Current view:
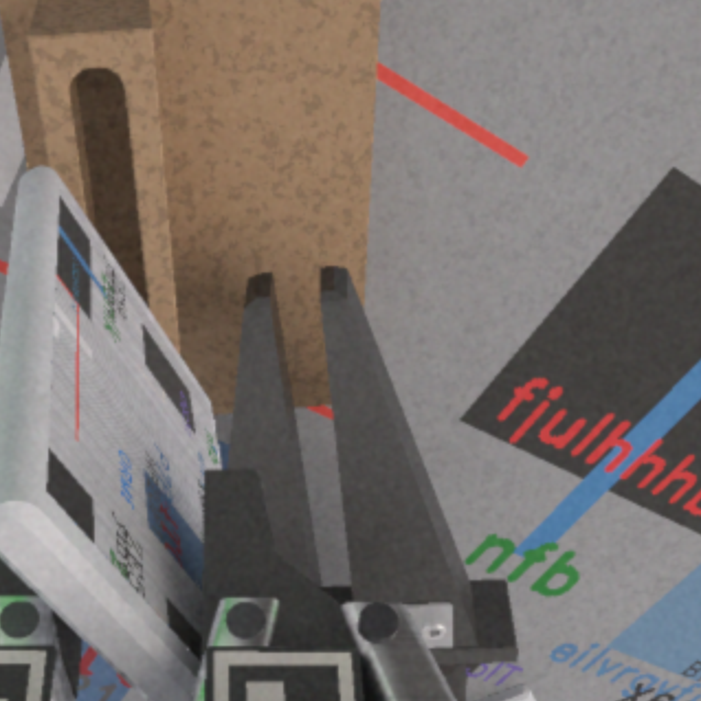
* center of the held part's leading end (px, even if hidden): (123, 302)
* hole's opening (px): (116, 245)
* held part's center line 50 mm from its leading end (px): (134, 480)
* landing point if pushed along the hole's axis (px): (123, 292)
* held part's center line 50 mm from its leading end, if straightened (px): (123, 474)

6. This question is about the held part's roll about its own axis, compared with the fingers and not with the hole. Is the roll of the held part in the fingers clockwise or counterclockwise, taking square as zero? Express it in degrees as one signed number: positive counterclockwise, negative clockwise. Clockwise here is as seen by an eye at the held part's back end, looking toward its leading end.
28

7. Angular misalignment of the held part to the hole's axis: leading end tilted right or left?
left

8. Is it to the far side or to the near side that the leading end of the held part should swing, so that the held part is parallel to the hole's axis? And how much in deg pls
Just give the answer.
far side, 1°

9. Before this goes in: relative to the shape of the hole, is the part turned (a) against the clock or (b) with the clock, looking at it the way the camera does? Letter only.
a

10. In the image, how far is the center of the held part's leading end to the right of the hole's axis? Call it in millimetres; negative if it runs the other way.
1

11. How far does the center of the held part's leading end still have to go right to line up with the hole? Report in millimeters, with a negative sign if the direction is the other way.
-1

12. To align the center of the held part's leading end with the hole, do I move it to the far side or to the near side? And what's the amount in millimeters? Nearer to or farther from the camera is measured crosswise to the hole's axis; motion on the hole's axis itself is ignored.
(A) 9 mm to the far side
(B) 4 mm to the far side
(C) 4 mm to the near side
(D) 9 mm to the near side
D

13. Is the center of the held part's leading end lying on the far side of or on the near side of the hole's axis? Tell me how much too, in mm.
far side, 9 mm
